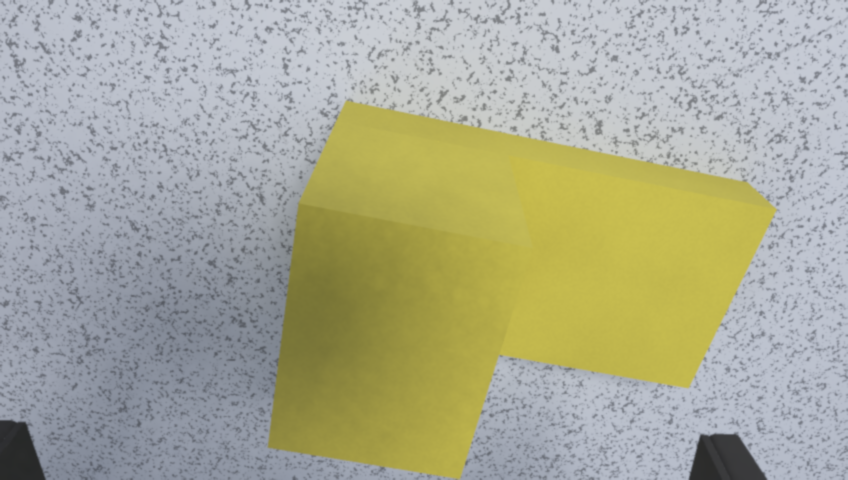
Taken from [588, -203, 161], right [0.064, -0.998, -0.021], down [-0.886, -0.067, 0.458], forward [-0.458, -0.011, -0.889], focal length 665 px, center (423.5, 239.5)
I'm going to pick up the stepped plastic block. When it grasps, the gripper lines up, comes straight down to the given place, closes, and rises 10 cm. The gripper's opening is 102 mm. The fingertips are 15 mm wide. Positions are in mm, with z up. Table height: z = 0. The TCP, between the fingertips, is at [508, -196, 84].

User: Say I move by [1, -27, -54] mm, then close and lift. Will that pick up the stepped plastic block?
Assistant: Yes.

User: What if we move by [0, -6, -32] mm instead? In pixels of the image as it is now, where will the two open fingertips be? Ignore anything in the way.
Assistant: [155, 338] and [666, 346]

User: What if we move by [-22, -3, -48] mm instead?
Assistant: [179, 375] and [612, 383]

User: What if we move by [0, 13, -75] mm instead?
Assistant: [146, 235] and [542, 241]

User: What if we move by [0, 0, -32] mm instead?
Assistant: [124, 337] and [636, 346]

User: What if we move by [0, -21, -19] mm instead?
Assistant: [209, 386] and [770, 396]
